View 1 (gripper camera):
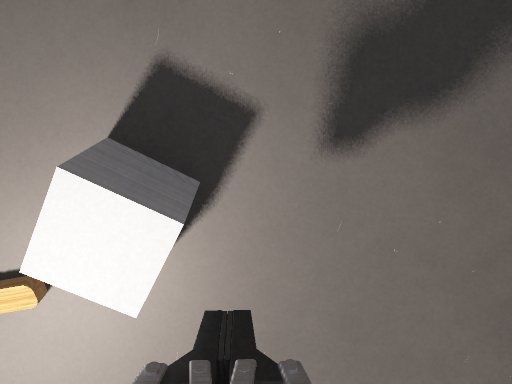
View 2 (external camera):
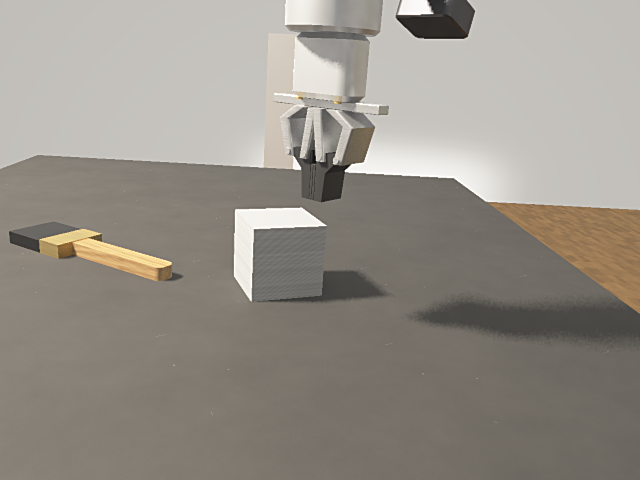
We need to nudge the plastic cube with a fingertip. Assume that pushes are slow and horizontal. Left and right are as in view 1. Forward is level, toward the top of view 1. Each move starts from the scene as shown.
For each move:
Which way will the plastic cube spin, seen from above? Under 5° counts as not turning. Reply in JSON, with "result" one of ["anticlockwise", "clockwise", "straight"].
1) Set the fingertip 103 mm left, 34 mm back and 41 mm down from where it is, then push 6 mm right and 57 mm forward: {"result": "clockwise"}
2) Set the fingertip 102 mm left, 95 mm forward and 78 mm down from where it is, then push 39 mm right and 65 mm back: {"result": "clockwise"}
